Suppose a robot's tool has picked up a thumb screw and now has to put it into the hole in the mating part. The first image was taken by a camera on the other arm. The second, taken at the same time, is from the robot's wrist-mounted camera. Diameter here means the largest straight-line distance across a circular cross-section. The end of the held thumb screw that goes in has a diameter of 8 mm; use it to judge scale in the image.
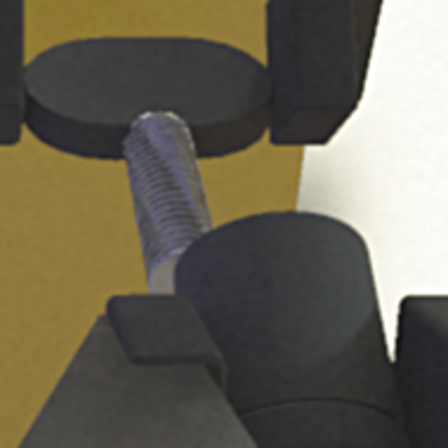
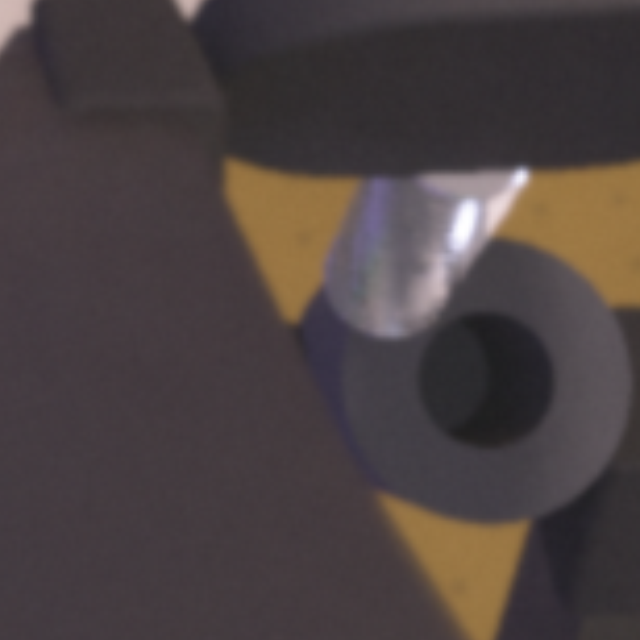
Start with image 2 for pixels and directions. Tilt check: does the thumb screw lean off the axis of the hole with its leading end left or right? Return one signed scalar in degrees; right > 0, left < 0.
1

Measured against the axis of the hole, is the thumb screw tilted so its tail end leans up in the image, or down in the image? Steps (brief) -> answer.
Leading end at (384, 280)
30 mm back along its center line: (477, 106)
If it were straight, that would be at (498, 271)
The difference has a component of 166.7 px up in the image
At about 19.69 px/mm, that's 166.7 / 19.69 = 8.5 mm
Its tail end leans asin(8.5 / 30) = 16° that way, so its leading end points down in the image
Answer: Up

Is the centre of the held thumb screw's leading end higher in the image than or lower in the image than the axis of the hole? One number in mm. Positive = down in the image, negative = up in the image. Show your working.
Leading end at (384, 280), hole at (486, 380)
Gap along the axis ≈ 3.4 mm
Pushed straight in, it lands at (374, 281)
Its miss has a component of 98.6 px up in the image
Scale that way ≈ 15.6 px/mm
Offset = 98.6 / 15.6 = 6.3 mm
Answer: -6.3

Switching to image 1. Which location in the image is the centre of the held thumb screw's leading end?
(186, 281)

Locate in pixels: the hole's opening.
(270, 270)

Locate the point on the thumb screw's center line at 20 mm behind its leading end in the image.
(162, 171)

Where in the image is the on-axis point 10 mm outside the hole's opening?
(257, 189)

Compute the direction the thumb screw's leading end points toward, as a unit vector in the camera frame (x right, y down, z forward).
[0.01, 0.66, -0.75]

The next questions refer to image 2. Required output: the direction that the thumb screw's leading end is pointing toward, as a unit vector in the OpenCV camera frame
[0.04, 0.36, 0.93]

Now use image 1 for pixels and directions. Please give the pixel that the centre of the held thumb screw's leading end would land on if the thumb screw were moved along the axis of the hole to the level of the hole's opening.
(189, 309)
